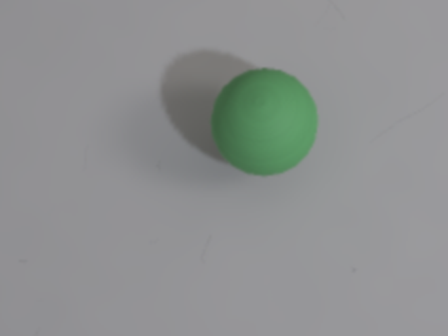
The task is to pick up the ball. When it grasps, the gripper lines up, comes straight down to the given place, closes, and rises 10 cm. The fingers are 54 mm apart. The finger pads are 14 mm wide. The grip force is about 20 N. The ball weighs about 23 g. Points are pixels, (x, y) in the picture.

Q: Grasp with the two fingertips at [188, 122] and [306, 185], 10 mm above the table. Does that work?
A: Yes
